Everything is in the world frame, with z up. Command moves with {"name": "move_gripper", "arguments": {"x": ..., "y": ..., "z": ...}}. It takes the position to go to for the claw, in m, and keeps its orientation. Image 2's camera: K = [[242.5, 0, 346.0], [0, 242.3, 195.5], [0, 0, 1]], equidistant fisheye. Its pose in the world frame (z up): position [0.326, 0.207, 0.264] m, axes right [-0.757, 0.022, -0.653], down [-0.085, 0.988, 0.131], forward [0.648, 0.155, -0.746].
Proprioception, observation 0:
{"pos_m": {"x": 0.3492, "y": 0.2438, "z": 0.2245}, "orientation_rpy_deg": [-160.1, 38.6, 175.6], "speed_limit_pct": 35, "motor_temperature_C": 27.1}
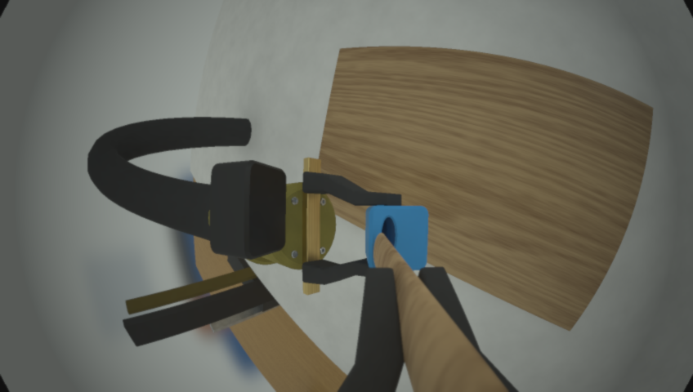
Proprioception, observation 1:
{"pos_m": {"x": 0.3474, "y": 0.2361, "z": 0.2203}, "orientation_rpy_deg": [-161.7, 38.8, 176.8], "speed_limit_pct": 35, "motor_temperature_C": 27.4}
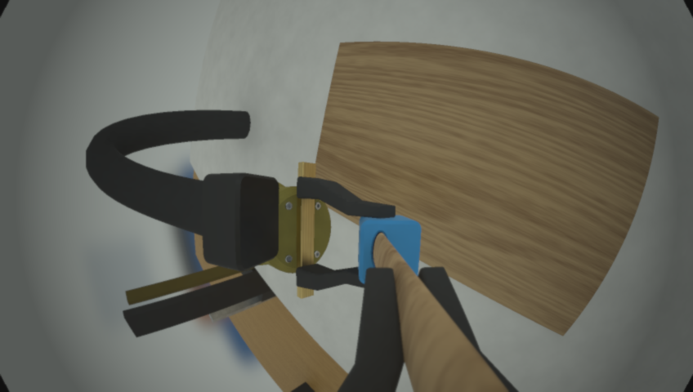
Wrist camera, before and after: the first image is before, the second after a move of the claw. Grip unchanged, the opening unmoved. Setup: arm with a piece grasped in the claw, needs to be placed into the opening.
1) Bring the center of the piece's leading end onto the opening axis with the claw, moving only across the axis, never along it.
{"name": "move_gripper", "arguments": {"x": 0.3475, "y": 0.2361, "z": 0.2204}}
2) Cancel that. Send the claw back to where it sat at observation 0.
{"name": "move_gripper", "arguments": {"x": 0.3492, "y": 0.2438, "z": 0.2245}}
